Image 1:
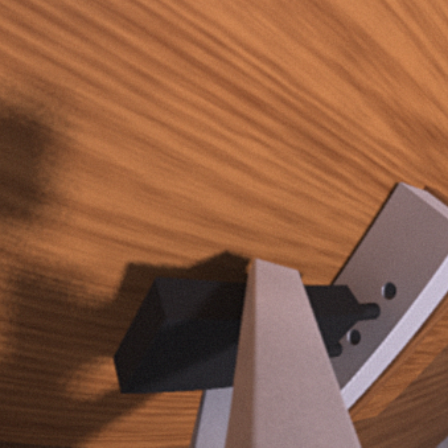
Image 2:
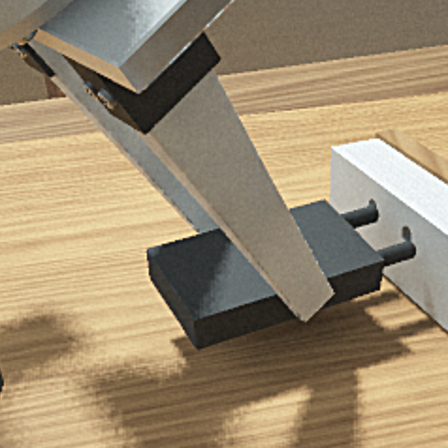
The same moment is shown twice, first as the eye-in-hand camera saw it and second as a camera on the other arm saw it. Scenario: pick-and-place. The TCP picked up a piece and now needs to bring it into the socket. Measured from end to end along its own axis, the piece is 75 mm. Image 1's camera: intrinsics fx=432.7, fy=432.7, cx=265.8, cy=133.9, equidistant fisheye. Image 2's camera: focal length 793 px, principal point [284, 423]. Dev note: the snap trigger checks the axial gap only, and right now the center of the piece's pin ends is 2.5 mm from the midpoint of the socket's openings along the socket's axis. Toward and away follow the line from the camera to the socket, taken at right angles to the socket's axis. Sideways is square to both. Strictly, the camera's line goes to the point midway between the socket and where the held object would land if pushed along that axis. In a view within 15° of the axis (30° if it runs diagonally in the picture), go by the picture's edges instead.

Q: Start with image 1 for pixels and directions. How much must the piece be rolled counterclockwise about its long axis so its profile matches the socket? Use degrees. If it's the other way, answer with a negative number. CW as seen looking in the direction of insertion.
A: +7.9

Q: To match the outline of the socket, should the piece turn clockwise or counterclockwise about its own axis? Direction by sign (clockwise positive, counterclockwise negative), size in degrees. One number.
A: -7.9

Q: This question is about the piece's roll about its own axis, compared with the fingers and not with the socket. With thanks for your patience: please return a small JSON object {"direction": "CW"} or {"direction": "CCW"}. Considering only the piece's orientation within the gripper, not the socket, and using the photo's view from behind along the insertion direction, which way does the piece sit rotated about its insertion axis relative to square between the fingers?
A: {"direction": "CW"}

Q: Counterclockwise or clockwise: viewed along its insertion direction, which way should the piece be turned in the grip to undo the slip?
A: It should be turned counterclockwise in the grip.

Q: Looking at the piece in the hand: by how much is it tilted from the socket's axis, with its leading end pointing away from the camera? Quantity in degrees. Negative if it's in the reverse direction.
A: -3.4

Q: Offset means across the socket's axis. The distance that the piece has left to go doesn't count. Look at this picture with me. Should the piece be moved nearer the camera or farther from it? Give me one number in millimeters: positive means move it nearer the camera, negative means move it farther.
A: +4.8 mm

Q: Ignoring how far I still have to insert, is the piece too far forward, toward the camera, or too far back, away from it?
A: It's too far back.

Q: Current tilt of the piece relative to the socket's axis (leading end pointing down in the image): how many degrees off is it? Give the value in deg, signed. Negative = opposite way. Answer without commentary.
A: -0.8

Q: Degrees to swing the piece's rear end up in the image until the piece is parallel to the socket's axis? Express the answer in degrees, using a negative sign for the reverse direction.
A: +0.8
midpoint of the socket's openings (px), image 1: [371, 314]
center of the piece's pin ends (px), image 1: [355, 330]
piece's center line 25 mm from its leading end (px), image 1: [299, 336]
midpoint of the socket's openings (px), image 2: [389, 221]
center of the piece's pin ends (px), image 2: [393, 230]
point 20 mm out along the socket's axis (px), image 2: [333, 233]
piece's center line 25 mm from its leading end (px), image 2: [324, 251]
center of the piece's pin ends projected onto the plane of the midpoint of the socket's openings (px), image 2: [400, 229]
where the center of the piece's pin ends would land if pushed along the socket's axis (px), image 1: [360, 330]
